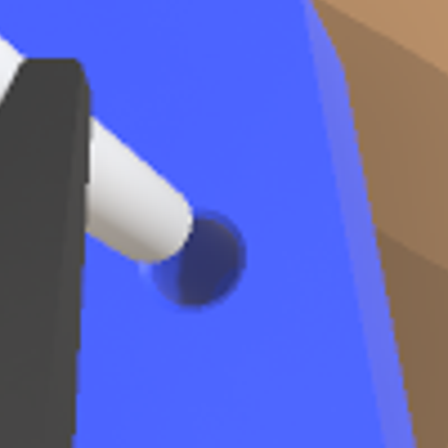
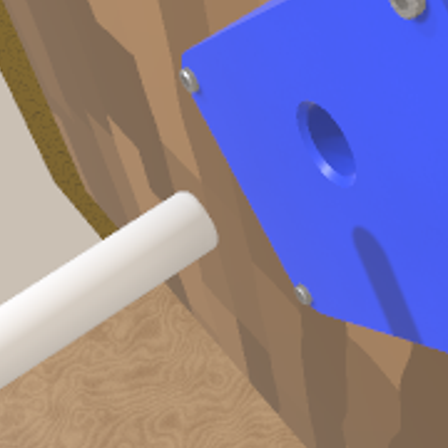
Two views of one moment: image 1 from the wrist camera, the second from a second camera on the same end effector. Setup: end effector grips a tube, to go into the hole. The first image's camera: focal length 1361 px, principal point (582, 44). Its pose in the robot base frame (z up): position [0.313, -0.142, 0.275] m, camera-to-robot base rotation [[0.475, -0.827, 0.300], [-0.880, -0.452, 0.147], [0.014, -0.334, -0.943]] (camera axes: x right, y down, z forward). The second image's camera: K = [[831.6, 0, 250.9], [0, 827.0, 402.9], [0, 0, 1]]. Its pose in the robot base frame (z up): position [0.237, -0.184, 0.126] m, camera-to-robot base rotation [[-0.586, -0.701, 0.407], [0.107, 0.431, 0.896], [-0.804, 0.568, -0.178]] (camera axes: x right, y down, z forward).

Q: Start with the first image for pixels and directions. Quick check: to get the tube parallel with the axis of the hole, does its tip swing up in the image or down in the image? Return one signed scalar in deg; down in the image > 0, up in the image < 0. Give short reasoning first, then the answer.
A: Tip at (153, 224)
20 mm back along its center line: (106, 190)
If it were straight, that would be at (107, 190)
The difference has a component of 0.3 px up in the image
At about 8.02 px/mm, that's 0.3 / 8.02 = 0.0 mm
Its back end leans asin(0.0 / 20) = 0° that way
Answer: 0
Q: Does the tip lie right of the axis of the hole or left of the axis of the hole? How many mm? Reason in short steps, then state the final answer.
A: Tip at (153, 224), hole at (193, 260)
Gap along the axis ≈ 25.8 mm
Pushed straight in, it lands at (200, 259)
Its miss has a component of 7.8 px right
Scale that way ≈ 6.49 px/mm
Offset = 7.8 / 6.49 = 1.2 mm
Answer: 1.2 mm right
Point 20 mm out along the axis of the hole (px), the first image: (156, 234)
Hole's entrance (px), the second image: (325, 145)
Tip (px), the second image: (201, 217)
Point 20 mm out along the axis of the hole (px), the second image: (232, 205)
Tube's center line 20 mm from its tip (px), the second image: (100, 282)
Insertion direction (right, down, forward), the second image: [0.80, -0.57, 0.18]
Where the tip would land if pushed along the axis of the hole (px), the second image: (323, 138)
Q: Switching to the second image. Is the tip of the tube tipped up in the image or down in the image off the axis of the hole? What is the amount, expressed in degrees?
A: 0°
